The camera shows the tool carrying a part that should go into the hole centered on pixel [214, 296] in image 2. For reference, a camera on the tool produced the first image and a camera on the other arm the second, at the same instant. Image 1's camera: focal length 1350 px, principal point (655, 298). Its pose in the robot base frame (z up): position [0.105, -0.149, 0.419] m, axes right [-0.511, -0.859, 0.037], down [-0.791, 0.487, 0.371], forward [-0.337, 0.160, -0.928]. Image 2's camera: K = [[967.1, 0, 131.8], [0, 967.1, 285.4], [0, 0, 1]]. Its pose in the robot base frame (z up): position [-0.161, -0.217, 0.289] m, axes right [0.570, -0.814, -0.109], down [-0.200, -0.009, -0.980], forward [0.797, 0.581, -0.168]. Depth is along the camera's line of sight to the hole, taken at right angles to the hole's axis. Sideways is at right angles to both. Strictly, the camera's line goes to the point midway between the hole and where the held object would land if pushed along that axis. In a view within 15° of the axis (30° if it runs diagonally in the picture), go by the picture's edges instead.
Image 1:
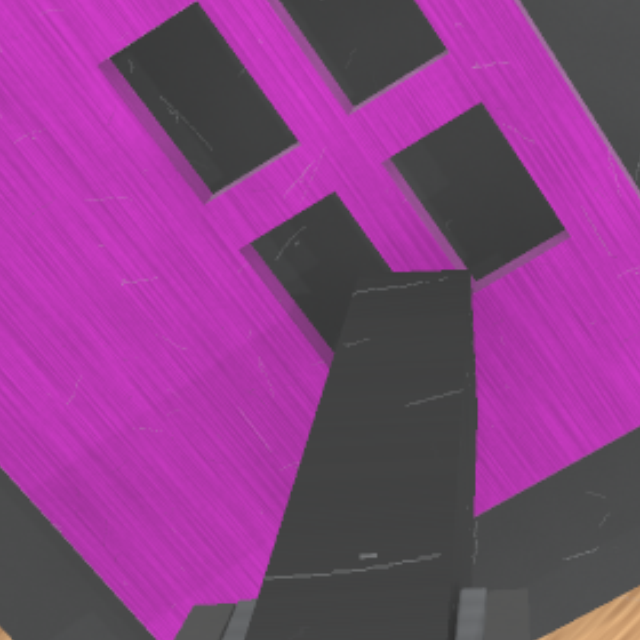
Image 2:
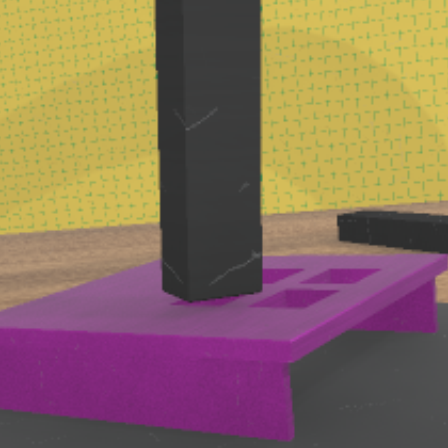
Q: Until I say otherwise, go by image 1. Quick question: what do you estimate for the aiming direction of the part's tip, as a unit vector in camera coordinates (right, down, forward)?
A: [-0.11, -0.32, 0.94]

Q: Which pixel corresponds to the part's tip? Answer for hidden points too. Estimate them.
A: (420, 341)

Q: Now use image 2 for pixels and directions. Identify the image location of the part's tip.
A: (211, 292)

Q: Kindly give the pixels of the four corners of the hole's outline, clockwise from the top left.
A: (167, 305), (209, 288), (260, 288), (220, 306)

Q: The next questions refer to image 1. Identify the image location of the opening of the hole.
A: (334, 285)

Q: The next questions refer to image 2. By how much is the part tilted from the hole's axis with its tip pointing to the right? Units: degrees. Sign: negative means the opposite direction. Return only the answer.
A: -5

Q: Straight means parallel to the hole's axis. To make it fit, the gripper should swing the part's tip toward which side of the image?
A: Right

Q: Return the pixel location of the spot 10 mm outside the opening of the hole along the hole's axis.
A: (211, 261)

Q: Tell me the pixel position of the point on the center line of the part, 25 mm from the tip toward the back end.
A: (210, 197)

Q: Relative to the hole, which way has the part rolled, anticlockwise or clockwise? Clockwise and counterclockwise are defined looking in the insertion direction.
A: clockwise

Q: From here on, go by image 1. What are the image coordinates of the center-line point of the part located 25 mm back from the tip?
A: (409, 412)

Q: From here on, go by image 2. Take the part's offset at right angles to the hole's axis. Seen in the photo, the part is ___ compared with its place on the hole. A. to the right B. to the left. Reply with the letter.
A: B

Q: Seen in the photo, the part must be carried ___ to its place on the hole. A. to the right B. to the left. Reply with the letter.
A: A

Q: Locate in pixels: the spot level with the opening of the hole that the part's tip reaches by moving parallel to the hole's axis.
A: (213, 307)

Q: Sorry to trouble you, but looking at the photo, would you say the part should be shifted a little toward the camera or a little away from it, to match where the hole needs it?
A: away

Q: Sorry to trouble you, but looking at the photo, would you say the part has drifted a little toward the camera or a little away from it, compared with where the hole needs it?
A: toward

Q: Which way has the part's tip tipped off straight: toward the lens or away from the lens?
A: Away from the lens, by 2°.

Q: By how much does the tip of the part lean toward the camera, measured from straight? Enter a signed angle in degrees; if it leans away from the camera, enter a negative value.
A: -2°

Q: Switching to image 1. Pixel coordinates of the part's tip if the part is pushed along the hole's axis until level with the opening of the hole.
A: (423, 331)

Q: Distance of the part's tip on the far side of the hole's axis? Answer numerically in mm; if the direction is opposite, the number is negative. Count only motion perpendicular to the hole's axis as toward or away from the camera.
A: 2

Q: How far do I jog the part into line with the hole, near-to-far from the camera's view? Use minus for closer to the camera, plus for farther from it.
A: -2 mm

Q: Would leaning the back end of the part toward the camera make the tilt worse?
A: Yes

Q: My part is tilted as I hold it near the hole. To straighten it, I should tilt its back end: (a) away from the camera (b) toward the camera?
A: a
